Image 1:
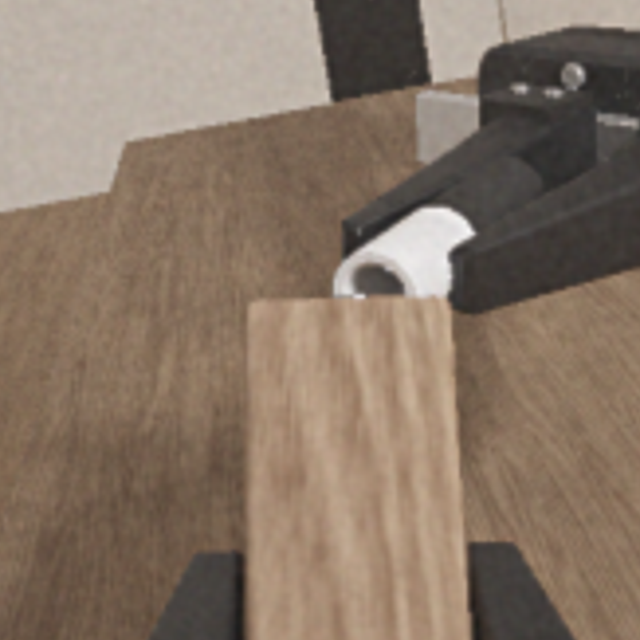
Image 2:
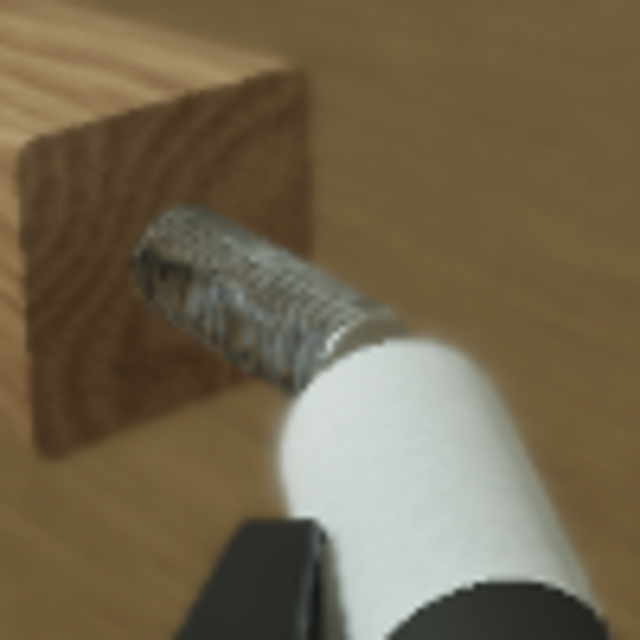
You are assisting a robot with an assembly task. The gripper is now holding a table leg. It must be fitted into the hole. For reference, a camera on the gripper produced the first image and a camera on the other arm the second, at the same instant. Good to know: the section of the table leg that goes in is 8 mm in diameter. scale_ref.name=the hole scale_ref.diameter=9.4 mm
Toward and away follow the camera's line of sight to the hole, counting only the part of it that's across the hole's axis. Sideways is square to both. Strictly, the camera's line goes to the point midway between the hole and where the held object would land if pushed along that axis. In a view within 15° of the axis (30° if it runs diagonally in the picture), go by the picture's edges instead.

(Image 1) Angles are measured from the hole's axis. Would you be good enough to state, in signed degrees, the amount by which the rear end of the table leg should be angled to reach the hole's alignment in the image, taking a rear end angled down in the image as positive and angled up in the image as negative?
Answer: -18°
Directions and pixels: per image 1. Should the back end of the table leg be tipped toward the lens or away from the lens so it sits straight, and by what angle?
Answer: Away from the lens, 21°
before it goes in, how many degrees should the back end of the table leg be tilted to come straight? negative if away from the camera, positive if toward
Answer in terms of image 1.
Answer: -21°
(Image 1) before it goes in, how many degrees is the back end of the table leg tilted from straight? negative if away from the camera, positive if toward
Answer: +21°
